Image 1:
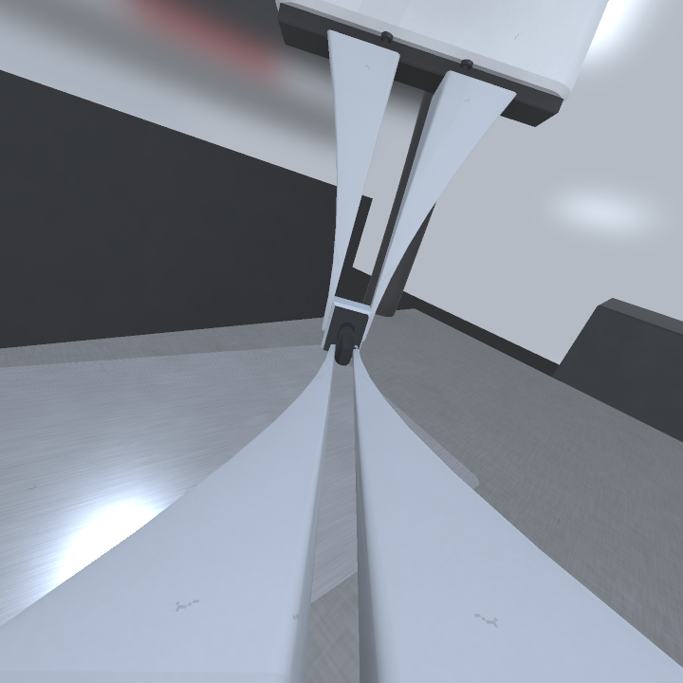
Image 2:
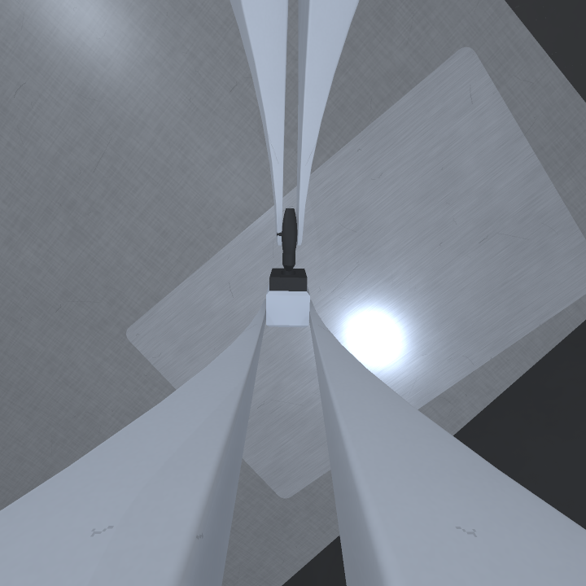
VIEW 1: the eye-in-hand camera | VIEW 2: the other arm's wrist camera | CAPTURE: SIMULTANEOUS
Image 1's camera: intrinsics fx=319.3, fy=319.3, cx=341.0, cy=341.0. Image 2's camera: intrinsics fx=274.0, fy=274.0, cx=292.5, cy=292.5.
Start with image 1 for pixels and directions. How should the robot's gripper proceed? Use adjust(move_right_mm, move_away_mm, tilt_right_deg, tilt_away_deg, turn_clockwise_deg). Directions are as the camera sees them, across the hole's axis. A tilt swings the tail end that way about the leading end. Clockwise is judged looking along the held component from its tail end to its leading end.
adjust(0.1, -0.2, 0, 0, 0)
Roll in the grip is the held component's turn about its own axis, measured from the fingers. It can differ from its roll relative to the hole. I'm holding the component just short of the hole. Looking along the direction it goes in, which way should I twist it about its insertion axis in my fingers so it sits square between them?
Counterclockwise
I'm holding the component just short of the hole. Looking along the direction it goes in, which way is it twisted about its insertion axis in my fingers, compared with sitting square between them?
Clockwise
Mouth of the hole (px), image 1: [345, 334]
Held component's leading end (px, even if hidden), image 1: [345, 335]
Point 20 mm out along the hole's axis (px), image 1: [345, 348]
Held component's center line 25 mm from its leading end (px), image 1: [344, 353]
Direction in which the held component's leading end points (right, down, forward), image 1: [0.02, -0.32, 0.95]
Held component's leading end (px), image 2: [288, 270]
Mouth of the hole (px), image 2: [288, 272]
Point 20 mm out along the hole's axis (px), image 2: [289, 230]
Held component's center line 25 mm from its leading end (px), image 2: [289, 216]
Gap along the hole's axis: 1.1 mm
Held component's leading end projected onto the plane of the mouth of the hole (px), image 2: [288, 272]
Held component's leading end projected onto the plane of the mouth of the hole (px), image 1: [345, 334]
